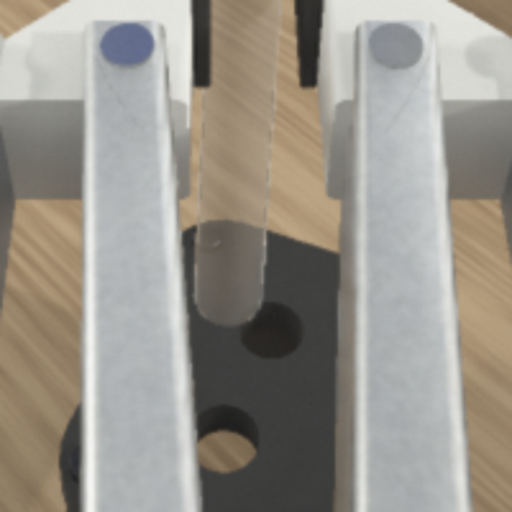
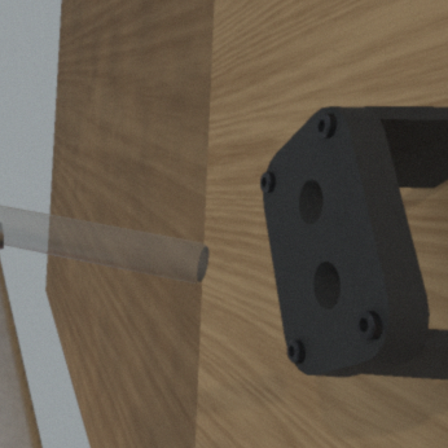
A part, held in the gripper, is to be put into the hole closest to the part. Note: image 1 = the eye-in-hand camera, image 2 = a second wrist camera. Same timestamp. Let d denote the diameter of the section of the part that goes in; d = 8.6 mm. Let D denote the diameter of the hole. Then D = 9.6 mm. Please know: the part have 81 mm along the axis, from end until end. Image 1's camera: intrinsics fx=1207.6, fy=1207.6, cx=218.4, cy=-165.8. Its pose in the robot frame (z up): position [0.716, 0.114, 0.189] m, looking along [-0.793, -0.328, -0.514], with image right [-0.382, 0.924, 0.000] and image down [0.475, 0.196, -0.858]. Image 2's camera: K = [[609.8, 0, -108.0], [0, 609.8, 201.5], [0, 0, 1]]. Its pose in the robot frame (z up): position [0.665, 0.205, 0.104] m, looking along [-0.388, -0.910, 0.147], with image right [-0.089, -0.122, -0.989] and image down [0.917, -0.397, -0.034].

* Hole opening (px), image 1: [223, 437]
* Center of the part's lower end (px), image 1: [227, 303]
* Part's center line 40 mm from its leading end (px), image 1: [242, 27]
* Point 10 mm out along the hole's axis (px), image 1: [224, 391]
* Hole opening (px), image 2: [326, 285]
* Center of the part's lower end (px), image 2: [202, 264]
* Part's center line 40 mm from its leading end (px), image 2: [10, 226]
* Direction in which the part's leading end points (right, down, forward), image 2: [0.95, 0.18, -0.24]
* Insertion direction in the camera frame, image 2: [0.99, 0.03, -0.15]
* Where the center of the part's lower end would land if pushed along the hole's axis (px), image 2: [320, 269]
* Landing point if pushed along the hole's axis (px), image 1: [226, 411]

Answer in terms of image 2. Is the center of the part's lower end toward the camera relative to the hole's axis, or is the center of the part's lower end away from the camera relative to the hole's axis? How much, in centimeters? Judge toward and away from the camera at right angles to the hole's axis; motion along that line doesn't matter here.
Away, 0.21 cm

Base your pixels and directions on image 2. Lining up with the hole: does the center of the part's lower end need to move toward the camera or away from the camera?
Toward

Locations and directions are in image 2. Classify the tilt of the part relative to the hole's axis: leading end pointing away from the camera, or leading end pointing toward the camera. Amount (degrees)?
Toward, 5 degrees

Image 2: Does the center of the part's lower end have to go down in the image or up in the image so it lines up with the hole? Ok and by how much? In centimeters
Down, 0.31 cm

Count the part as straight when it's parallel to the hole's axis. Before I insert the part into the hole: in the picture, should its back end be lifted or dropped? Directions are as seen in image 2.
Dropped

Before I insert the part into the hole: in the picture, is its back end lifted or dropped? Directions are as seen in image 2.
Lifted
